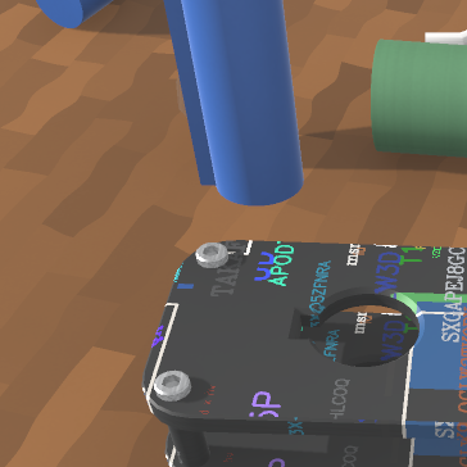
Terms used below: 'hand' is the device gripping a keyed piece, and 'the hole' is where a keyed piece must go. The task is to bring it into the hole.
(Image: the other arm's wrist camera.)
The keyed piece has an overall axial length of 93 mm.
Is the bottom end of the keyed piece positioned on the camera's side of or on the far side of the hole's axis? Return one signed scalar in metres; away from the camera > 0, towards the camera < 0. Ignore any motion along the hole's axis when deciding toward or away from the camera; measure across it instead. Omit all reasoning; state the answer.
0.0396
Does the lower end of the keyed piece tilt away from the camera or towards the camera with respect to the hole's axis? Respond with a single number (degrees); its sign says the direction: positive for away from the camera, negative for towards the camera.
-3
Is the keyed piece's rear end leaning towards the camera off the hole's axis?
no
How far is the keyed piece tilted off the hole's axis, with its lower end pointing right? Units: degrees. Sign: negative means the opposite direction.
-1
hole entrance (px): (365, 325)
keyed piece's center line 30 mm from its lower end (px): (235, 18)
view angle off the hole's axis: 47 degrees
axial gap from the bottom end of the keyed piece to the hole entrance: 0.0014 m
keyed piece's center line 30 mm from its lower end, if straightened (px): (231, 22)
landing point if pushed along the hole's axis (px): (261, 188)
